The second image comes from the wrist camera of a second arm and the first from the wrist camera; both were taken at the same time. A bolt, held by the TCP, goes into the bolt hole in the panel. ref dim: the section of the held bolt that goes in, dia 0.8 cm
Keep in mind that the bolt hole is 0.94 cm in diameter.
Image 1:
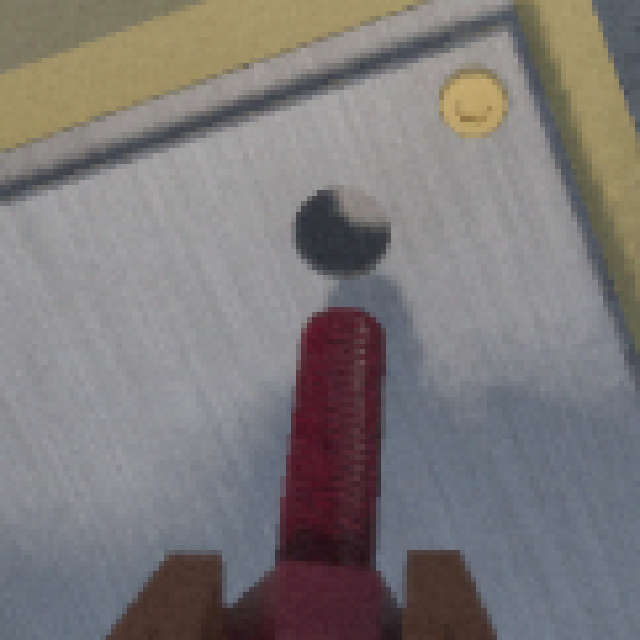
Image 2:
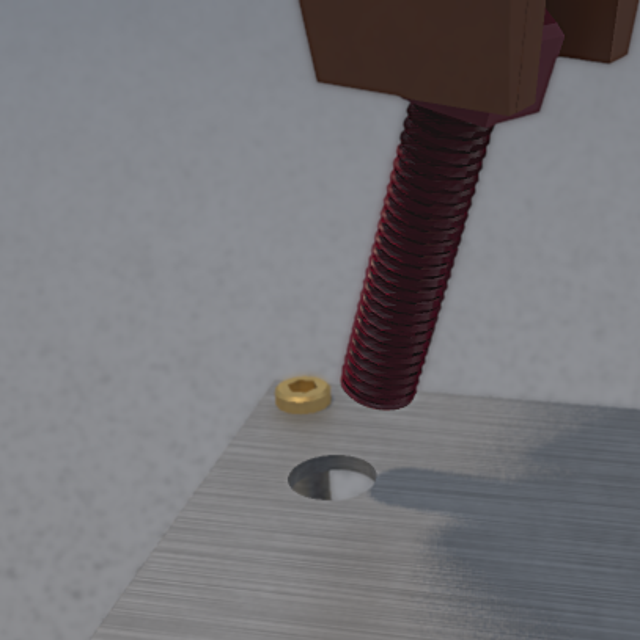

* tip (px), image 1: [343, 337]
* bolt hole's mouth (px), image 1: [342, 233]
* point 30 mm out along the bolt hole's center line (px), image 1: [319, 359]
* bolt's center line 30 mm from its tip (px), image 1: [322, 595]
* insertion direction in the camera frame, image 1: [0.01, -0.30, 0.95]
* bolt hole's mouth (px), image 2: [332, 476]
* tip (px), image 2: [377, 387]
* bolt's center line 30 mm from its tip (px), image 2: [451, 114]
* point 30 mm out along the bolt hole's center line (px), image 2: [313, 204]
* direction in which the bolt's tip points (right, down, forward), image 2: [-0.24, 0.74, 0.63]
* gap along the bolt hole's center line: 12 mm
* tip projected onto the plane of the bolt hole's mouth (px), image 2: [381, 487]
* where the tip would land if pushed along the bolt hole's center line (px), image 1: [351, 290]
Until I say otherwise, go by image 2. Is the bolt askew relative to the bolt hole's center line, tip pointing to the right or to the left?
left
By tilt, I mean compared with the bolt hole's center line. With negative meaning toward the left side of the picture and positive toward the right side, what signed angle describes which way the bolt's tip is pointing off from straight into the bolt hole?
-14°
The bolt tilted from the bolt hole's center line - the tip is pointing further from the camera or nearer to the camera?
further
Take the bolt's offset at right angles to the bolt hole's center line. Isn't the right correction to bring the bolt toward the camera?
No
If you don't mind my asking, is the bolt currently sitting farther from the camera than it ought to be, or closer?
closer
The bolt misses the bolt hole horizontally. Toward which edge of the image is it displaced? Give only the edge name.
right
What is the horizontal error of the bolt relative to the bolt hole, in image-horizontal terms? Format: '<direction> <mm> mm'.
right 5 mm
